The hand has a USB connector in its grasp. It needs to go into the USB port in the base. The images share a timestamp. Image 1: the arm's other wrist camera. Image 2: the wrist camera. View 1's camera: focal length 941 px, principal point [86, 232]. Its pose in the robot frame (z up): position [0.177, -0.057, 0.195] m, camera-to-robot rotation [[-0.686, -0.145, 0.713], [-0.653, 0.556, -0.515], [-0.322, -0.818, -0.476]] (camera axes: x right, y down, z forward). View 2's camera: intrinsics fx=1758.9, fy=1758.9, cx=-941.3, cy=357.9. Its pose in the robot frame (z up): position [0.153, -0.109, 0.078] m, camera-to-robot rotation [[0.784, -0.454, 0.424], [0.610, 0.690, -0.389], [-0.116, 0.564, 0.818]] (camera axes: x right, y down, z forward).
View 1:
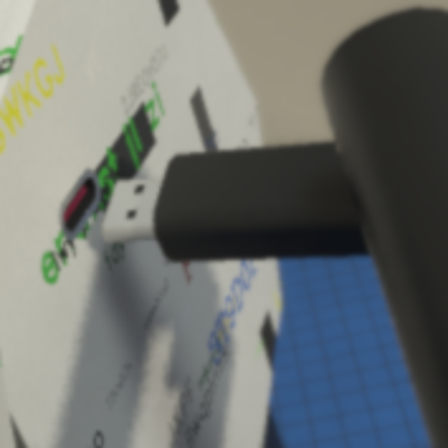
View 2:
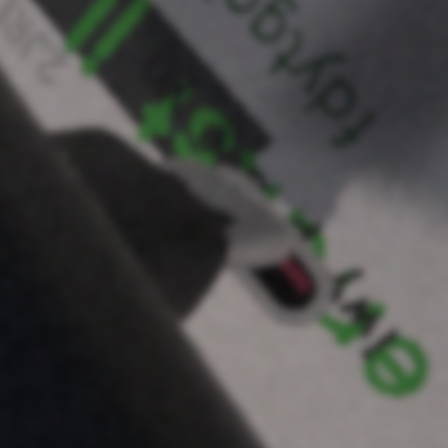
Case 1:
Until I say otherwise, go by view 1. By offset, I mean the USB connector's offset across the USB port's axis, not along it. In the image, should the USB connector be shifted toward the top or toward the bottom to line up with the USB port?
Toward the top
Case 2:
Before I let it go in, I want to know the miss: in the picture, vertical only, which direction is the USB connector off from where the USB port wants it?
Down
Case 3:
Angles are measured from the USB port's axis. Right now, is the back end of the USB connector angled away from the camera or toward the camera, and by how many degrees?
Away from the camera, 3 degrees
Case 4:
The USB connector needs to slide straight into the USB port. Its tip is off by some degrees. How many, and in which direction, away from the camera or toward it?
3 degrees, toward the camera.
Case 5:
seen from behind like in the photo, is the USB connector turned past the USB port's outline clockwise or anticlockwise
anticlockwise
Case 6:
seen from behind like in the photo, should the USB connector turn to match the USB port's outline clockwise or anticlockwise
clockwise
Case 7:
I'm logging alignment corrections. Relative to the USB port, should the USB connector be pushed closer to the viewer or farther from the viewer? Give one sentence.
It should be pushed closer to the viewer.
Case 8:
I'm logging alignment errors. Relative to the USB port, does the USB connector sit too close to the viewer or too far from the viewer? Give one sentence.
It sits too far from the viewer.
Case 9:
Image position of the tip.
[111, 211]
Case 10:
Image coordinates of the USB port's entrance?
[80, 203]
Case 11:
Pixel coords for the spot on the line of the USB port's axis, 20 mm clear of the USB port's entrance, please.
[254, 189]
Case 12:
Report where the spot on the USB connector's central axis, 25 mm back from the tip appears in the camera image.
[340, 197]
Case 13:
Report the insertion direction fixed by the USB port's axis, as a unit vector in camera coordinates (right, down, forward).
[-0.87, 0.06, 0.49]
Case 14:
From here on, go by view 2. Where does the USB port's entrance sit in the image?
[258, 246]
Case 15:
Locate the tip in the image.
[233, 209]
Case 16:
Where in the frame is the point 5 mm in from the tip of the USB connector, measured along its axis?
[163, 219]
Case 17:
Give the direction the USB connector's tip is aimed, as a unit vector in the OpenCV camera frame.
[0.95, -0.13, 0.28]
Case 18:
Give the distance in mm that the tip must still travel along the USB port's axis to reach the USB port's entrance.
2.5 mm
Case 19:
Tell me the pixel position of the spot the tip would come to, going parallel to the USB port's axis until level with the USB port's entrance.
[267, 201]
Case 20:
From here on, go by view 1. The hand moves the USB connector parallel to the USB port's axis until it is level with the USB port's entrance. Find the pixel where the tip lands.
[91, 212]
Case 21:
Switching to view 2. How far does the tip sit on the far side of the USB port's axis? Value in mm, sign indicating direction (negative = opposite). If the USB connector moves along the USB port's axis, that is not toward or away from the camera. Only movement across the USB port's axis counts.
-1.2
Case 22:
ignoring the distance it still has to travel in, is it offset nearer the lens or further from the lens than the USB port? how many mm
nearer the lens, 1.2 mm
